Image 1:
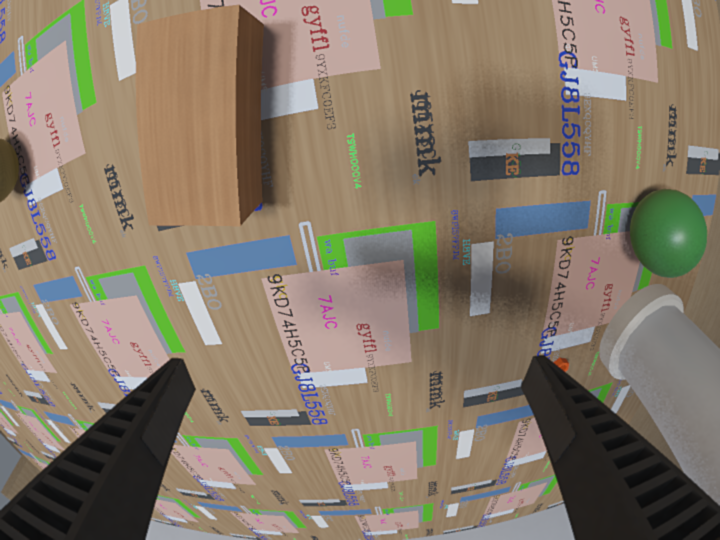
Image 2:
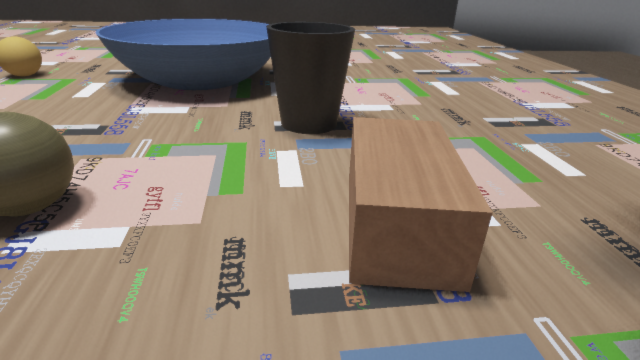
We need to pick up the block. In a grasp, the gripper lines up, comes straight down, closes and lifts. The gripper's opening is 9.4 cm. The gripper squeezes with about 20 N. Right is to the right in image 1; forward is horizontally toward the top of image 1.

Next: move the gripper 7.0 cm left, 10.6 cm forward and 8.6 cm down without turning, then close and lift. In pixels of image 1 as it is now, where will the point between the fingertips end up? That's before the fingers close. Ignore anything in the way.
(198, 30)

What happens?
It's held firmly, and lifts cleanly.

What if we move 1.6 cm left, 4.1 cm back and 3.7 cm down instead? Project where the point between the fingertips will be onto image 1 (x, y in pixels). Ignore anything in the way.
(318, 384)

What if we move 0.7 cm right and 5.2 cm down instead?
(376, 281)
